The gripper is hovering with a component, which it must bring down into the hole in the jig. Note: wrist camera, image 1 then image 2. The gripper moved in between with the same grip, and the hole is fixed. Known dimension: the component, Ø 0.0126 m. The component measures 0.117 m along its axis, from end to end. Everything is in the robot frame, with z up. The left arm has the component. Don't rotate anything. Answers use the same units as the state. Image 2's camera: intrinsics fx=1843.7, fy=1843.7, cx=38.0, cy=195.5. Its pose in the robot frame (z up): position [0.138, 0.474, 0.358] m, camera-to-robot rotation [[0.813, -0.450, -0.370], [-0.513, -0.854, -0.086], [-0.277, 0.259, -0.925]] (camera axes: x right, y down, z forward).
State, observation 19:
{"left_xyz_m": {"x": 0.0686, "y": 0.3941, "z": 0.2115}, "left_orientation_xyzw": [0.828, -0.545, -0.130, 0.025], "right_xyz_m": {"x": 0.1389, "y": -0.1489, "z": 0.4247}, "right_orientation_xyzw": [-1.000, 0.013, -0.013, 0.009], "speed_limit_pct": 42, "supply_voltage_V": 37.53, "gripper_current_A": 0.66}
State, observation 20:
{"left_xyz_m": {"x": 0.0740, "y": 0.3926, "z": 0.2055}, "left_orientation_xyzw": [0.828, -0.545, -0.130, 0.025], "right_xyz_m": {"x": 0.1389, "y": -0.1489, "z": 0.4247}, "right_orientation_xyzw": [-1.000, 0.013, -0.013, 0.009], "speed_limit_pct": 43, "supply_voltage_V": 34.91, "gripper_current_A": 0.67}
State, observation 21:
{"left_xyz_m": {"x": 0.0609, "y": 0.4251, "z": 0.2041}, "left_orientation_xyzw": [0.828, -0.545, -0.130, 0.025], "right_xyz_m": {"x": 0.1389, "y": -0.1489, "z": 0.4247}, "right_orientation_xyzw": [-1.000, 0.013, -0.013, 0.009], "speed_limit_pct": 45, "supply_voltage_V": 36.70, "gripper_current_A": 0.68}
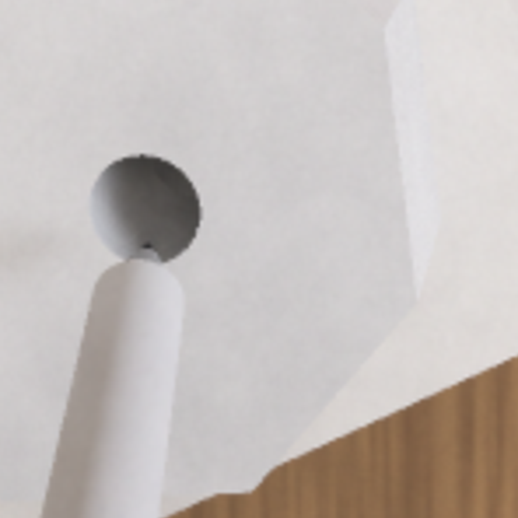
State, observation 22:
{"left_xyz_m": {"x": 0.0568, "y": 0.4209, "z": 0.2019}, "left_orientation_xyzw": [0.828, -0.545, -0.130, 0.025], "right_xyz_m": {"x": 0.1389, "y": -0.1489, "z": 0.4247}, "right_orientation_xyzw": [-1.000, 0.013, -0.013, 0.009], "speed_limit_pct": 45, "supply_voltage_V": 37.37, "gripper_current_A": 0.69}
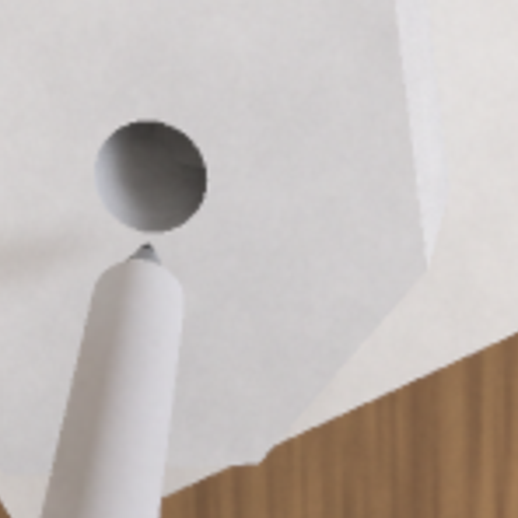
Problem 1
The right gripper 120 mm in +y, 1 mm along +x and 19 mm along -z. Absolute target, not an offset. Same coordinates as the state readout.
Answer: {"x": 0.1399, "y": -0.0289, "z": 0.4057}
